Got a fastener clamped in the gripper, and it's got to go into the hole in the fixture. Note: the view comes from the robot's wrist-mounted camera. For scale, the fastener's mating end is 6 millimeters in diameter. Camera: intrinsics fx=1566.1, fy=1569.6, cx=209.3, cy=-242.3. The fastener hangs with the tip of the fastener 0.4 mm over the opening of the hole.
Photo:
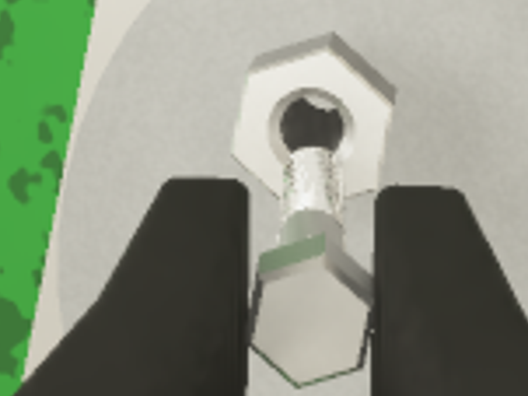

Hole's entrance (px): x=311, y=131
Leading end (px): x=313, y=174
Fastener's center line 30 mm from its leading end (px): x=311, y=291
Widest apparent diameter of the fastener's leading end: 59 px
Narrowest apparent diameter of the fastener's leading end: 56 px
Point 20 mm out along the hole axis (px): x=292, y=191
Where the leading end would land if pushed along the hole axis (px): x=313, y=173
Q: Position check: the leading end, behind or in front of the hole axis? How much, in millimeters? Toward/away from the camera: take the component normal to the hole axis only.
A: Behind, 3.9 mm
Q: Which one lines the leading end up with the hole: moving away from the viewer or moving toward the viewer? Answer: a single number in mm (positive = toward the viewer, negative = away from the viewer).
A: 3.9
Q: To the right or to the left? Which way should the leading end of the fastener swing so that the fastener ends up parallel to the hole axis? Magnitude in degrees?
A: Right, 5°
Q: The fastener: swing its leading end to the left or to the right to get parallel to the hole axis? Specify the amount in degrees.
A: Right, 5°
